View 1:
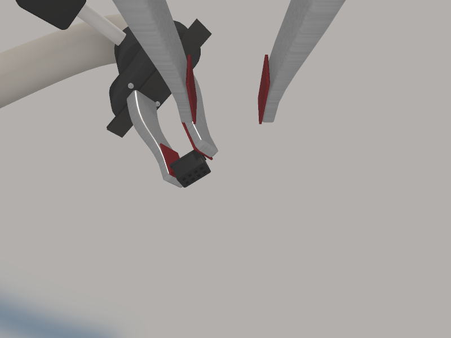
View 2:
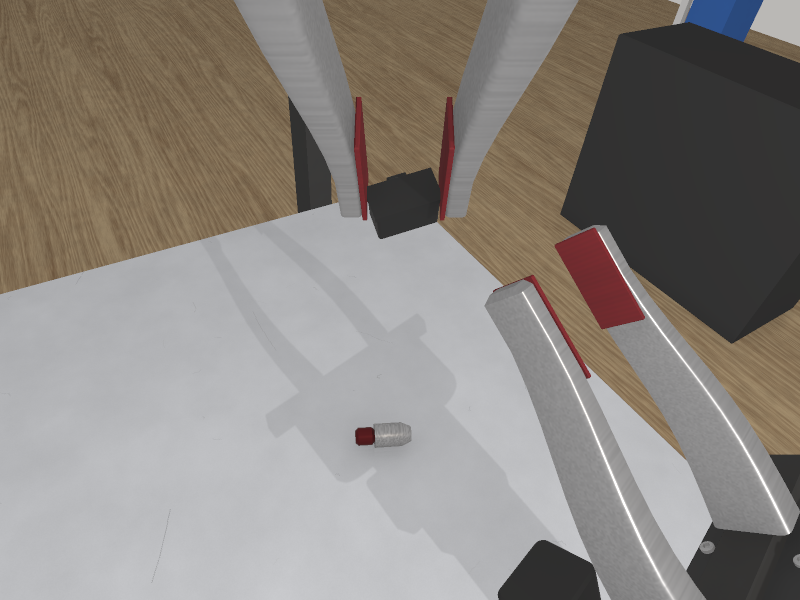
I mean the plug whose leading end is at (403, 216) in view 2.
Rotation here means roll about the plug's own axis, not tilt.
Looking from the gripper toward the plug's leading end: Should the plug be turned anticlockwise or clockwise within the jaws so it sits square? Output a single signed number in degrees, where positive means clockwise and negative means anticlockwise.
19
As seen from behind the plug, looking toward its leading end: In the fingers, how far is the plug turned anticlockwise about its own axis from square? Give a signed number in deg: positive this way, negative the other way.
19
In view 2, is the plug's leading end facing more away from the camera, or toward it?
away
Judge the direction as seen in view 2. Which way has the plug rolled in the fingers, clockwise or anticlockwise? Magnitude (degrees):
19° anticlockwise
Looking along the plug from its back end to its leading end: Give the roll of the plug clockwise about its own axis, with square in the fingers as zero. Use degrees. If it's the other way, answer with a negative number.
-19
